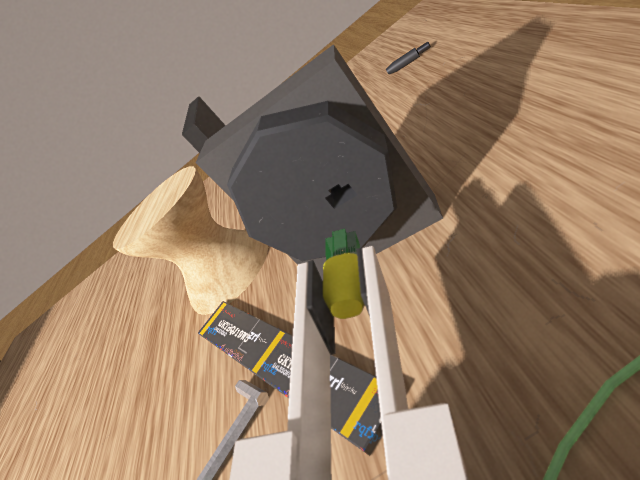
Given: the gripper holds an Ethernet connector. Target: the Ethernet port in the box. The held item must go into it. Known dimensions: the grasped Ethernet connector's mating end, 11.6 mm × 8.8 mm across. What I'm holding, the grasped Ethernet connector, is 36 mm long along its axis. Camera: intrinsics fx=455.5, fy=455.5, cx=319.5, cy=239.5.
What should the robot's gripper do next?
Roll the Ethernet connector 18 deg counterclockwise, as seen from its back end. Shift the Ethernet connector 4.1 mm toward the camera. Then guide it straight in.
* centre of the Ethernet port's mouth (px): [341, 196]
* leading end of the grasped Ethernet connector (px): [342, 240]
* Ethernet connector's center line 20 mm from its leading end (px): [344, 276]
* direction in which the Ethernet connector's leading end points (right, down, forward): [0.00, -0.61, 0.79]
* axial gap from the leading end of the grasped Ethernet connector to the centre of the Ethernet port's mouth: 25.0 mm
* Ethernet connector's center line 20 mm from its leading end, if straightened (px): [344, 276]
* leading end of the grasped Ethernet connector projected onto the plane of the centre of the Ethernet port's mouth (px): [340, 204]
